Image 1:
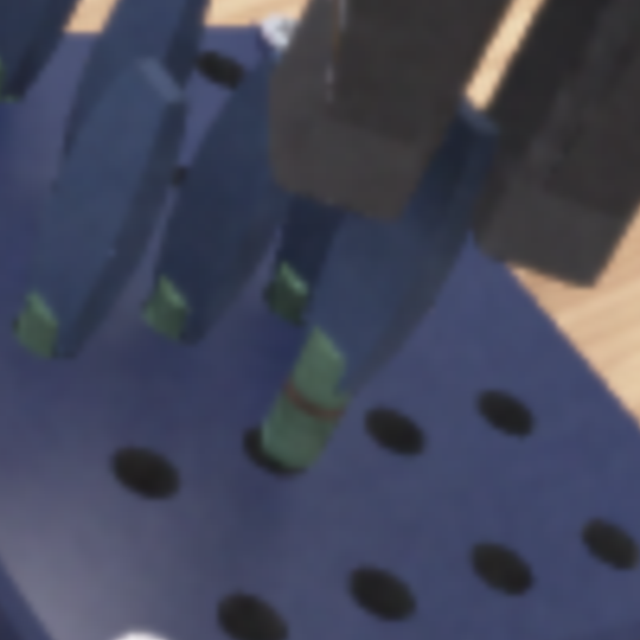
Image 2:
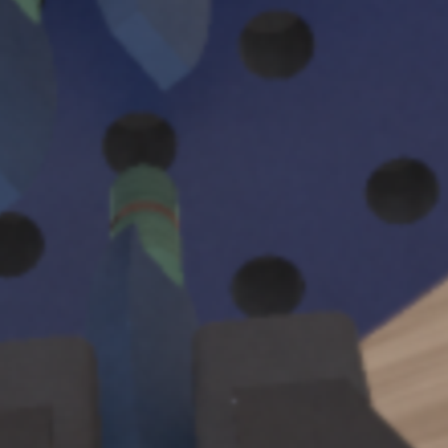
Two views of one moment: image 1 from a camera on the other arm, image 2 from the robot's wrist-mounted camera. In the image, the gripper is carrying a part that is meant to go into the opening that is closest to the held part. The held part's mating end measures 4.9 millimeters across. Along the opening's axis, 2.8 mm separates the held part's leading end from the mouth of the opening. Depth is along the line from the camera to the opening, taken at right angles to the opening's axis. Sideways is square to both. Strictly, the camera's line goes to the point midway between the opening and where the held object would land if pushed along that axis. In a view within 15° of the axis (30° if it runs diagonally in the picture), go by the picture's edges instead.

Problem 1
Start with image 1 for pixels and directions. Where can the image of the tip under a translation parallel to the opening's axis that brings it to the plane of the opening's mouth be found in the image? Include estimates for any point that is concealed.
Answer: (275, 471)
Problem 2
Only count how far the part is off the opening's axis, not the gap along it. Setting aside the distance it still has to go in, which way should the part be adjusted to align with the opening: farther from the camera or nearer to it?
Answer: Farther
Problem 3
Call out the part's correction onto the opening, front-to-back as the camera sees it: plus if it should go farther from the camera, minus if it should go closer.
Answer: +2.2 mm
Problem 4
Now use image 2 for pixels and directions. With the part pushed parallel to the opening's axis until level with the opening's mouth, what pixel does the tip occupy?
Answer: (142, 174)
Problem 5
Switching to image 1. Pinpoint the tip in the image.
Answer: (289, 445)
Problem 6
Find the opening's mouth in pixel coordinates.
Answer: (275, 451)
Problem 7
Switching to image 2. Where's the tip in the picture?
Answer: (143, 194)
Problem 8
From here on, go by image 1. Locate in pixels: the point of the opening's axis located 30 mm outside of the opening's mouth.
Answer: (433, 153)
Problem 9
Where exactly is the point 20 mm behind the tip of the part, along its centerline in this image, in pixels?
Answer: (394, 248)
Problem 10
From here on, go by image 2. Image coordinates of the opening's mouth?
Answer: (140, 146)
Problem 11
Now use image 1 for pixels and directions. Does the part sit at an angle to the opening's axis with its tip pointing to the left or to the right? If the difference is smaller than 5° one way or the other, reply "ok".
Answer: ok
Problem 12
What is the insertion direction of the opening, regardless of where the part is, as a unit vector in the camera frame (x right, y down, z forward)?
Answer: [-0.32, 0.68, 0.66]
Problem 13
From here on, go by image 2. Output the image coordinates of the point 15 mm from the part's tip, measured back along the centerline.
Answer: (147, 316)
